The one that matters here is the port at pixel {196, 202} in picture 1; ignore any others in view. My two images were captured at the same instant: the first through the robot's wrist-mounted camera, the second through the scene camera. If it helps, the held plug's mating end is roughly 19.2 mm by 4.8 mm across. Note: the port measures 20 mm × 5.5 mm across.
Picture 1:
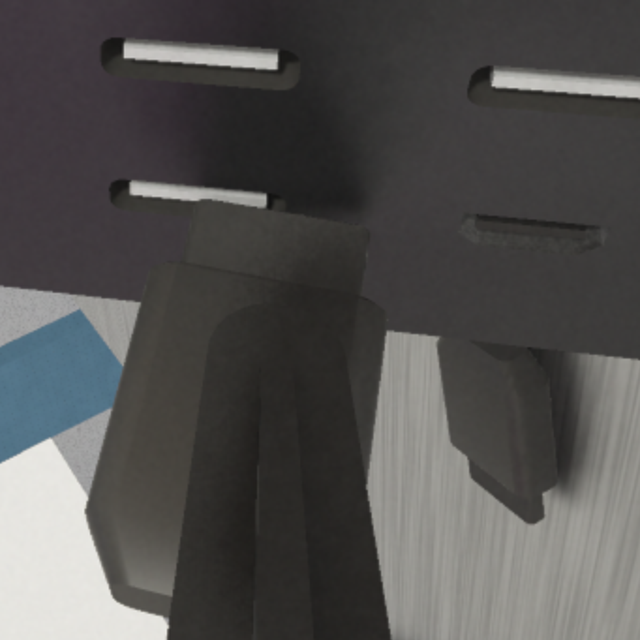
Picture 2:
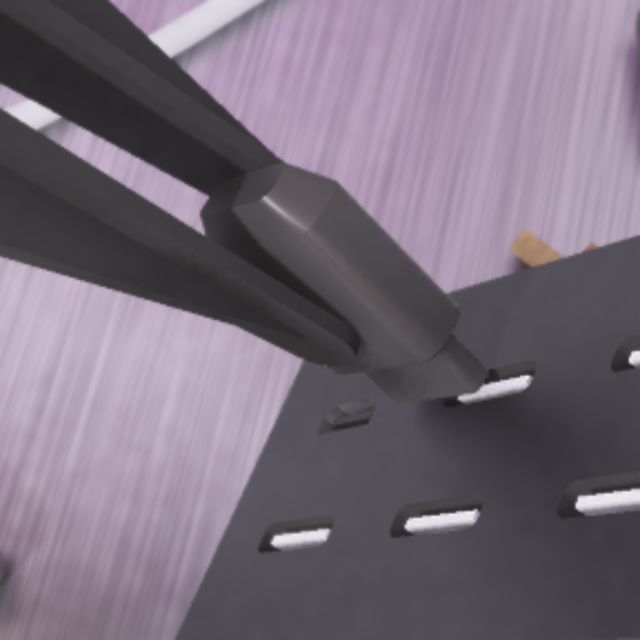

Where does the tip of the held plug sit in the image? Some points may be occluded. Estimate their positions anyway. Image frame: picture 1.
x=281, y=222

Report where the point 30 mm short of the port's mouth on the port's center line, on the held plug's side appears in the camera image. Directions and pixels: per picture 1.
x=161, y=440

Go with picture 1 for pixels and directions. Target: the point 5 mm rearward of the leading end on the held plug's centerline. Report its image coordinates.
x=273, y=260

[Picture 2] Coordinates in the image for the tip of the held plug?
x=440, y=386

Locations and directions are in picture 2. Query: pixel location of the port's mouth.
x=488, y=384

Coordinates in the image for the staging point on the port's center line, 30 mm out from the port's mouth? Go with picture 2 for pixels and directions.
x=330, y=267

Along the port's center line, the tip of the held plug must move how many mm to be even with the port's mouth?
1.6 mm

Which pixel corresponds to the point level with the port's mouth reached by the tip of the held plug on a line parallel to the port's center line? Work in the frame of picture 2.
x=448, y=392

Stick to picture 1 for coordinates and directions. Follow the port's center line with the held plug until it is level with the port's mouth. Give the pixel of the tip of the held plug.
x=282, y=211

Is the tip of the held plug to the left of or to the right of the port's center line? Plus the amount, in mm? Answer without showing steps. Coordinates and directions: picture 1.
9.5 mm right

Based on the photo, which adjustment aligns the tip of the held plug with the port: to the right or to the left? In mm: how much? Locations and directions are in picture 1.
9.5 mm left

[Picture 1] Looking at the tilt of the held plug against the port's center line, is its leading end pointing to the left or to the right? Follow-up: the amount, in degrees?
5 degrees right

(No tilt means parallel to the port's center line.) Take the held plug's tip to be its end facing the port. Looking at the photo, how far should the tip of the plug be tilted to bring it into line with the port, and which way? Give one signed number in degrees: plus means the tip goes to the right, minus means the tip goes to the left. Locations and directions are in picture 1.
-5°

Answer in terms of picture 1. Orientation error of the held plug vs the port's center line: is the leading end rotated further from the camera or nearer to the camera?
Nearer

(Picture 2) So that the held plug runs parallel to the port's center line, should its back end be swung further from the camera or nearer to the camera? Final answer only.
Further

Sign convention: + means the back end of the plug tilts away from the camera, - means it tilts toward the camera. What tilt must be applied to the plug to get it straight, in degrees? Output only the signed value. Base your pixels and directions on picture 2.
+2
